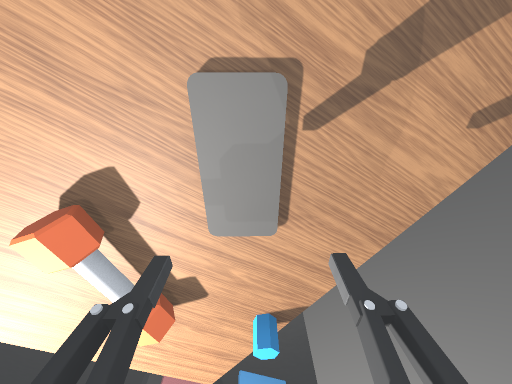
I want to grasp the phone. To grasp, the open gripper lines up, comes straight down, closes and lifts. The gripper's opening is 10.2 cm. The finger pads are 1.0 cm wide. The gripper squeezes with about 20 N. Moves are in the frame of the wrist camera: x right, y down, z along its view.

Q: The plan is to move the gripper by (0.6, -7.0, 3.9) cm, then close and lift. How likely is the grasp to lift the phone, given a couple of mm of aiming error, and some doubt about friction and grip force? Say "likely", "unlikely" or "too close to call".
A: too close to call

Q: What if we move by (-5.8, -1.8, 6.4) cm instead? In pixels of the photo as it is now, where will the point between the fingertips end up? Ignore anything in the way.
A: (192, 218)

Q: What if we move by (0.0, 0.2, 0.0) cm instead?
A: (250, 263)

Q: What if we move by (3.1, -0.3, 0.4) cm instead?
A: (297, 252)

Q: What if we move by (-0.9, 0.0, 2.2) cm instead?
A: (239, 249)

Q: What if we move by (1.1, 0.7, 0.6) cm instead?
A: (266, 267)

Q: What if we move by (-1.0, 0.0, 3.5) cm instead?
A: (239, 245)

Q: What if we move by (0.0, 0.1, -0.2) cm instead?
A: (250, 263)

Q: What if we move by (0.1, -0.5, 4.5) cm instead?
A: (253, 236)
